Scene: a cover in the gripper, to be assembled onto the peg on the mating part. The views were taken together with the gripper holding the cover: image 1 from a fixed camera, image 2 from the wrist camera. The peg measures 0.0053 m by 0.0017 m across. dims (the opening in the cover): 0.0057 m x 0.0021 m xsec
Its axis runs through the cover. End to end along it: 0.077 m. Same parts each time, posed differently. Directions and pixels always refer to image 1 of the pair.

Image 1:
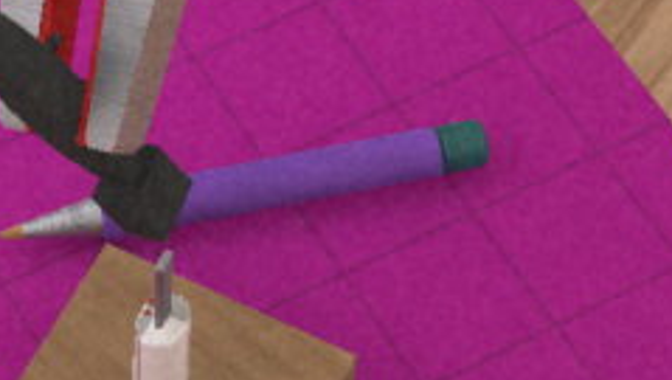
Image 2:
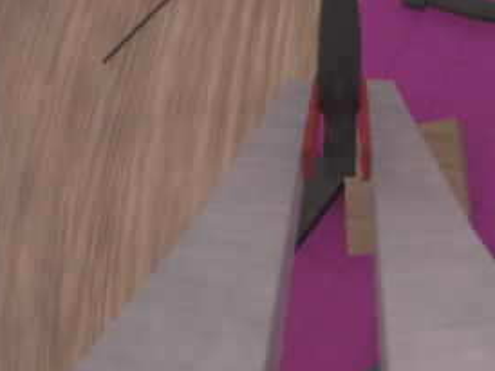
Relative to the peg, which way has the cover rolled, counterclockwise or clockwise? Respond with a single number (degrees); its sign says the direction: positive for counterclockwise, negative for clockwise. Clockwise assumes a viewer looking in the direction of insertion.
0
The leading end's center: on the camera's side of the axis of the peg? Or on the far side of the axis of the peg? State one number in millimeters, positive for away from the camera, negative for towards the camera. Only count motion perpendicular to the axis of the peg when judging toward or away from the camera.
-2
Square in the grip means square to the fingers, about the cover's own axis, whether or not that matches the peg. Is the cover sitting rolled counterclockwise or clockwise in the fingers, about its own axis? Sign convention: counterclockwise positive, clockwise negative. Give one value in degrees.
0
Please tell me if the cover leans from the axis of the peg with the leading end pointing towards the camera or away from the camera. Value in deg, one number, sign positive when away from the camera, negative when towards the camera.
+5
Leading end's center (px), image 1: (159, 207)
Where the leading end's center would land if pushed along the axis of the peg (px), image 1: (158, 269)

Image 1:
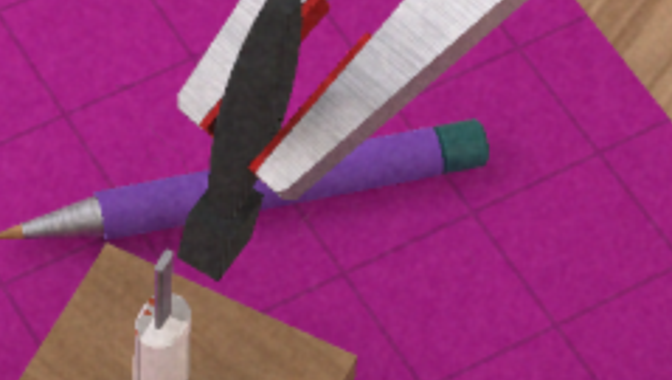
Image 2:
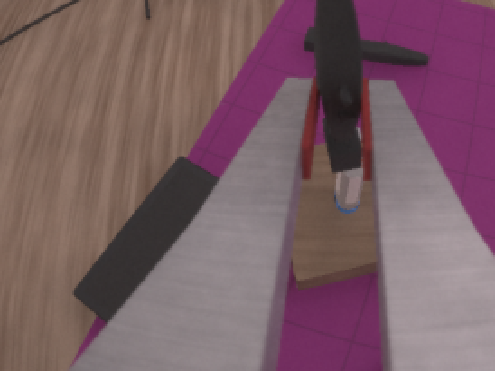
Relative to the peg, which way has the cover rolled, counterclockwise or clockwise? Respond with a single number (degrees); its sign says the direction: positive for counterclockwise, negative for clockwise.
-4
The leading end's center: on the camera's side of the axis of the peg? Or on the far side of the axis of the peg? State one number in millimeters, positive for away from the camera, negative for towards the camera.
+3
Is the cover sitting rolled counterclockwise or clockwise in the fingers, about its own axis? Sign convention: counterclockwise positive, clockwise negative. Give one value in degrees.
+13
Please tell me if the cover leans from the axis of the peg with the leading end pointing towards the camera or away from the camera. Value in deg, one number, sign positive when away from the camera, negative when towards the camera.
-1
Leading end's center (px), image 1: (214, 247)
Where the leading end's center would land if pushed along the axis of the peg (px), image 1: (213, 250)

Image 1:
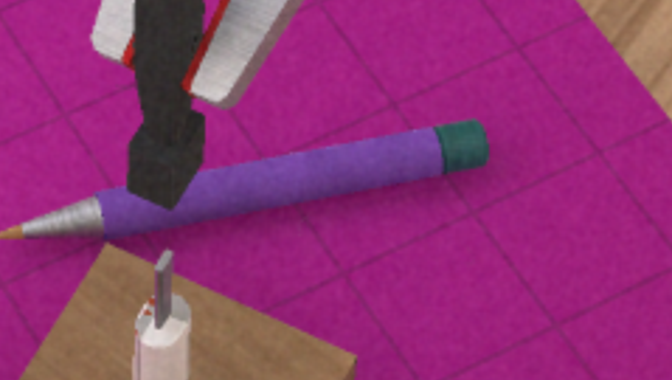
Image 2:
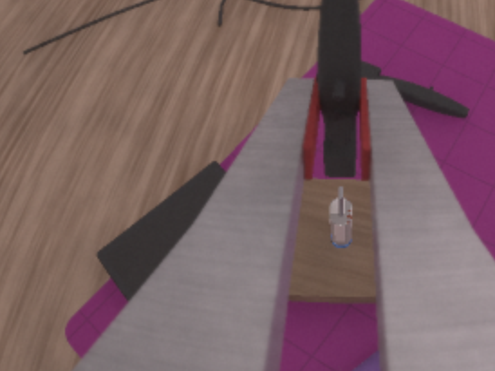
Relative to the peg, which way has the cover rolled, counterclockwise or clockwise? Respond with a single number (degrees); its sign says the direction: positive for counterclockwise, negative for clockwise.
0
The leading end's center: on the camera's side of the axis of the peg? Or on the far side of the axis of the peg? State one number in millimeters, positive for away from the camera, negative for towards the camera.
0
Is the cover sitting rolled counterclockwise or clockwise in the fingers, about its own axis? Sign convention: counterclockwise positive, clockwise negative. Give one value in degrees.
0
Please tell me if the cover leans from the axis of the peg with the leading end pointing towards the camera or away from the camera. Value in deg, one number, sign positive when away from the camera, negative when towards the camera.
0
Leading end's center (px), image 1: (165, 175)
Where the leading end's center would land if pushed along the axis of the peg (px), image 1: (164, 260)
